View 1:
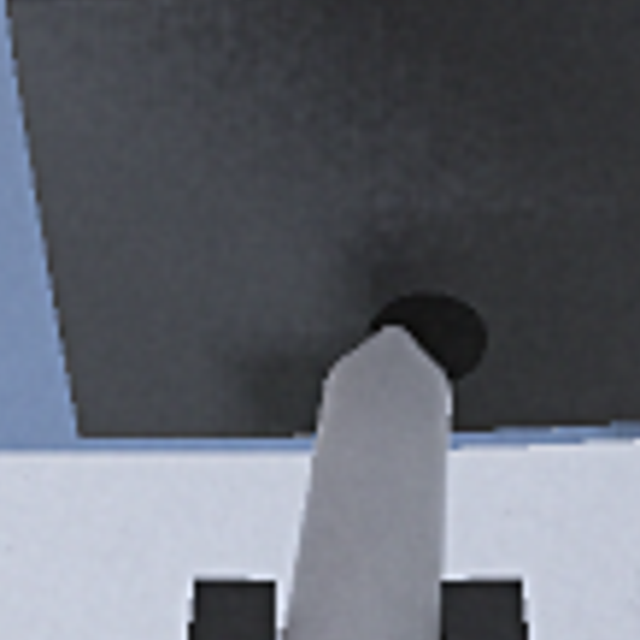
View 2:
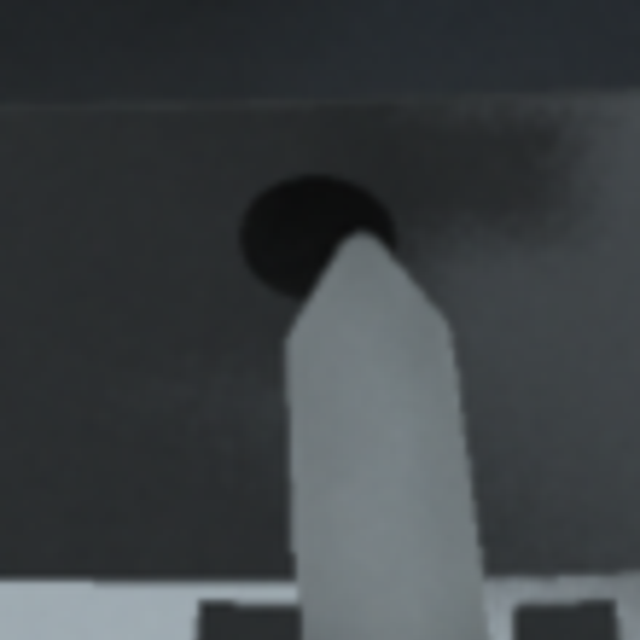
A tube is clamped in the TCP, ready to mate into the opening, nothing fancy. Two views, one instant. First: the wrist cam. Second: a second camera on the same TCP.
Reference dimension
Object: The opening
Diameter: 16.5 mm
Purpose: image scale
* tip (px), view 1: (393, 338)
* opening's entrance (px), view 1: (426, 342)
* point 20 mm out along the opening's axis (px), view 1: (432, 441)
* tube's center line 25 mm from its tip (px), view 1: (382, 448)
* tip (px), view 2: (361, 250)
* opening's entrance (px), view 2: (318, 240)
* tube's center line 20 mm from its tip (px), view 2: (373, 390)
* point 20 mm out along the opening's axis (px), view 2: (309, 364)
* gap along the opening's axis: 0.4 mm
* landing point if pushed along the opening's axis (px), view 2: (361, 248)
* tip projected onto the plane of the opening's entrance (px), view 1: (393, 336)
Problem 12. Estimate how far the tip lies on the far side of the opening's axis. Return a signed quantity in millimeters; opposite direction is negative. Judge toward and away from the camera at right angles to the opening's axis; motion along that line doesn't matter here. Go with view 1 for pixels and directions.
-1.2
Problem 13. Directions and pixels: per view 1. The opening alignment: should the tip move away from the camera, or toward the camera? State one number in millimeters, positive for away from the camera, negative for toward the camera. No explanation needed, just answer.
1.2
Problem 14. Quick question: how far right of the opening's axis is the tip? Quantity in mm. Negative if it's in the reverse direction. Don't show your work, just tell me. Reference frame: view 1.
-4.4
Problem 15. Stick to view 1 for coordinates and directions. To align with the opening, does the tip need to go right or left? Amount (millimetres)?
4.4 mm right
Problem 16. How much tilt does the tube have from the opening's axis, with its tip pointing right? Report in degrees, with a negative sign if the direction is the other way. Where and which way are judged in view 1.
4
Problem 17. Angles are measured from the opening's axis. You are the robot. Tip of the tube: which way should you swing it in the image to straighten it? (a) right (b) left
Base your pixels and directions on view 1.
b
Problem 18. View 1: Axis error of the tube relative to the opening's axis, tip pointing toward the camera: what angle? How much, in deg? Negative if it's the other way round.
-6
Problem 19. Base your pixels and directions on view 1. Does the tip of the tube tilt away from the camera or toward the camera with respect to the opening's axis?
away
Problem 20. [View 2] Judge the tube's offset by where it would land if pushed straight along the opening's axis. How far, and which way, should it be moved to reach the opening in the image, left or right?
4.5 mm left
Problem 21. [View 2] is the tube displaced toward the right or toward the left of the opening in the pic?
toward the right
